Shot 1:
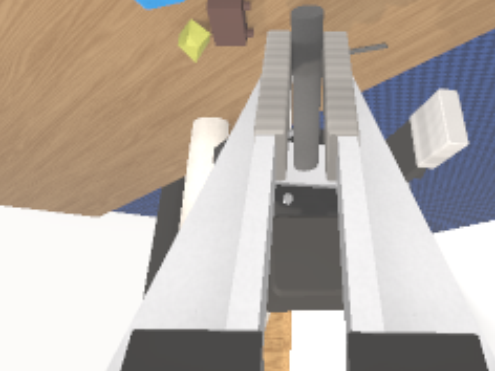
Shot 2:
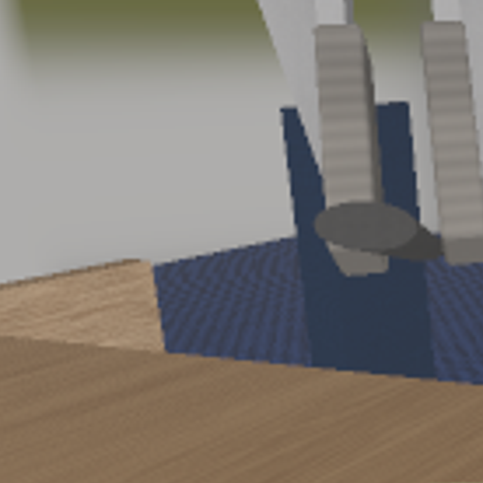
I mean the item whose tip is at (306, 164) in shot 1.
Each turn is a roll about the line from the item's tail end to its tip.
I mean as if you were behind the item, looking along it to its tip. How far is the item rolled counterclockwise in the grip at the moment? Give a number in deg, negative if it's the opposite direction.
8
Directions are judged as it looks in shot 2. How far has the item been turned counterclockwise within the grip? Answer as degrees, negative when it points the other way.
-8
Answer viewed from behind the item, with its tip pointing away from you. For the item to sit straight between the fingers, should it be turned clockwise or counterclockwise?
clockwise
